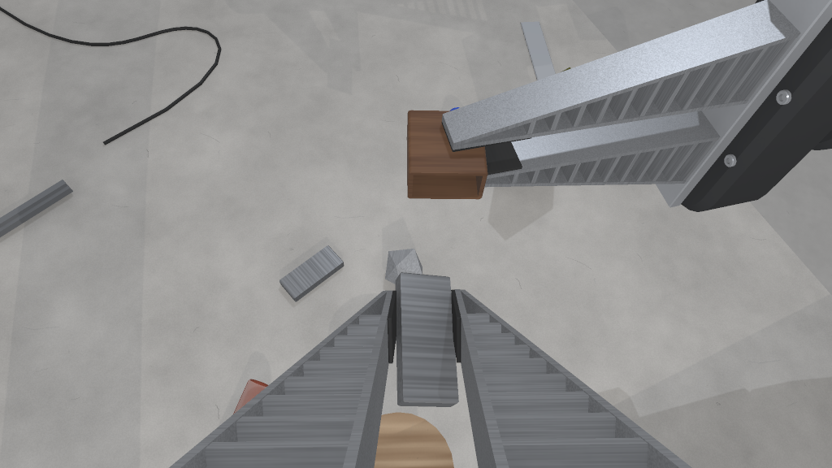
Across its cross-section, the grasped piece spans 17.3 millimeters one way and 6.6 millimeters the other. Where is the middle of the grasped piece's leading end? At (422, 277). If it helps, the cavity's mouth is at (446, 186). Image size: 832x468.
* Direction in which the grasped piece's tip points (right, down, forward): [-0.03, -0.88, 0.48]
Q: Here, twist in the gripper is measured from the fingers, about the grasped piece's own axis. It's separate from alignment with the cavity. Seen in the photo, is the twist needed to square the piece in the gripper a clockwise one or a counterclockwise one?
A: It's a counterclockwise twist.
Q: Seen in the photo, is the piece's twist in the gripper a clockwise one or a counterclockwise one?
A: It's a clockwise twist.
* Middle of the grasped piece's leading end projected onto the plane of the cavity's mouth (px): (420, 214)
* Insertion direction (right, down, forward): [-0.02, -0.85, 0.52]
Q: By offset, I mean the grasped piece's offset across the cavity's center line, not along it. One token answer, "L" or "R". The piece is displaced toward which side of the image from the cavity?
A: L
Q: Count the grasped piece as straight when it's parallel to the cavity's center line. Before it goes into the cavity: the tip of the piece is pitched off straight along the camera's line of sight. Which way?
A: Toward the lens
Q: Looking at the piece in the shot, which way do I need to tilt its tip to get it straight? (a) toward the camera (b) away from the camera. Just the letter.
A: b
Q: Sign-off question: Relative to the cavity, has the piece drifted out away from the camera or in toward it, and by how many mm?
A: Out away from the camera, 16 mm
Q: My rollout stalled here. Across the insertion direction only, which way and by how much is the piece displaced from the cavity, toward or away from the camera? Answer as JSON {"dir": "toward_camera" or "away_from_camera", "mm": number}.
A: {"dir": "away_from_camera", "mm": 16}
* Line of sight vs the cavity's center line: 53°
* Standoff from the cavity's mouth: 2.6 cm
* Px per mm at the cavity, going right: 3.0
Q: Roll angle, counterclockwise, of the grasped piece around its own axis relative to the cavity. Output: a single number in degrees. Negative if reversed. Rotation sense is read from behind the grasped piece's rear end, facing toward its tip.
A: -15
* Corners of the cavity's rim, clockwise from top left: (413, 175), (482, 175), (477, 197), (412, 196)
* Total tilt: 3°
